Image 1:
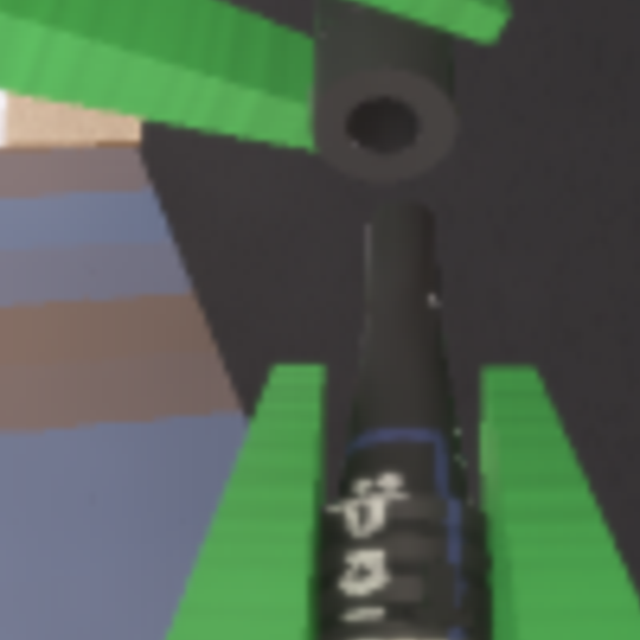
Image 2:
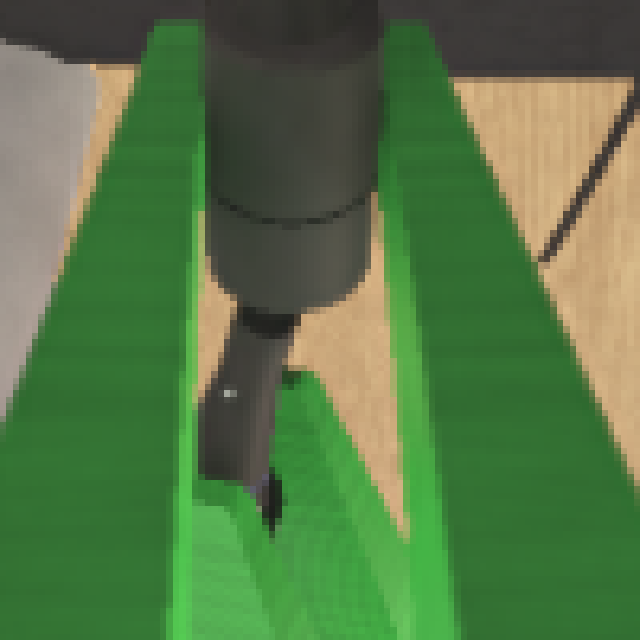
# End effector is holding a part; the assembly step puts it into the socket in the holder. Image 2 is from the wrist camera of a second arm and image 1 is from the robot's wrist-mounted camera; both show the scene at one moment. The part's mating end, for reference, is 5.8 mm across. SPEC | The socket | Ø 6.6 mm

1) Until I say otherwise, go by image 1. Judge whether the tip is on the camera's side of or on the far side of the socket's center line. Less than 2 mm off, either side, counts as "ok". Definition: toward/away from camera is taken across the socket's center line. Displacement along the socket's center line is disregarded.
Far side
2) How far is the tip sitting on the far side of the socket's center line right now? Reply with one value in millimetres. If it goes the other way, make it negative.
3
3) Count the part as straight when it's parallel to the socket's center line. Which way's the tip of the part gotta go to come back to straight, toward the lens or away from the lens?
Away
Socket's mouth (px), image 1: (383, 127)
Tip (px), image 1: (402, 219)
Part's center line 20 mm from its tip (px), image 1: (403, 421)
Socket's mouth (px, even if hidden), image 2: (289, 254)
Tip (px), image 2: (267, 313)
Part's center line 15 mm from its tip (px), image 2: (237, 410)
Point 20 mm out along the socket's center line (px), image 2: (285, 408)
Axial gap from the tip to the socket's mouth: 10 mm
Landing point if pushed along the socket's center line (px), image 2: (268, 234)
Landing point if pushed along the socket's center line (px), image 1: (400, 147)
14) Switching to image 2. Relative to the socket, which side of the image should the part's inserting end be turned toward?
Left
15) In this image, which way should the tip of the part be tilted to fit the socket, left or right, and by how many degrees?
Left, 11 degrees
